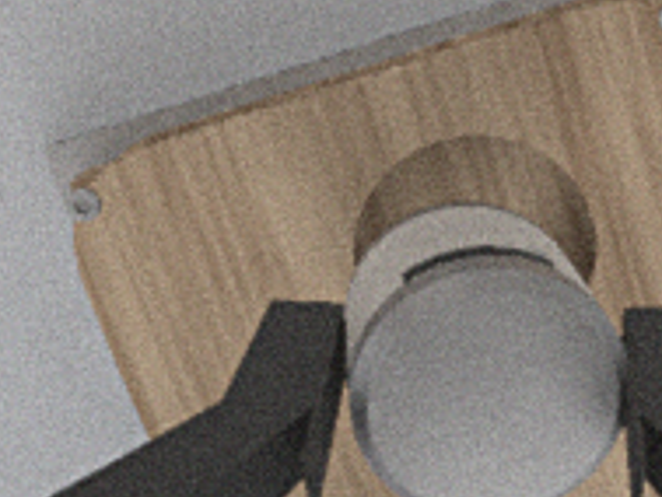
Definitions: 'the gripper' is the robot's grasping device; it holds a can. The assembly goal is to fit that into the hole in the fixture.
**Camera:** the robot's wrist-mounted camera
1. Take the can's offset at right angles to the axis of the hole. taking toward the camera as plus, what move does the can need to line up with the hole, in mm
+3.6 mm

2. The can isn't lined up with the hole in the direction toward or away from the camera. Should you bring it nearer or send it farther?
Nearer

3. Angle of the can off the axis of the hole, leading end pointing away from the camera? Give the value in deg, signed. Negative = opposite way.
-1

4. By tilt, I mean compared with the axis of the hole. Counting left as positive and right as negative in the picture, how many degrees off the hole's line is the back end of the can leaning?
-3°

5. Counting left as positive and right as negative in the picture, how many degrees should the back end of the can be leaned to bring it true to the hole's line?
3°

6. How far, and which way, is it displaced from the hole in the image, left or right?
3.8 mm left

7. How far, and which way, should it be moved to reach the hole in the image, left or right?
3.8 mm right
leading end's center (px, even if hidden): (460, 307)
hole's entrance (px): (475, 254)
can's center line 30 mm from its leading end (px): (492, 399)
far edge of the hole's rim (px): (499, 362)
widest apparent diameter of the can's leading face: 201 px
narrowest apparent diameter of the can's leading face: 184 px
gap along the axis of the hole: 11.0 mm
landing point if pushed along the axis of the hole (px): (455, 281)
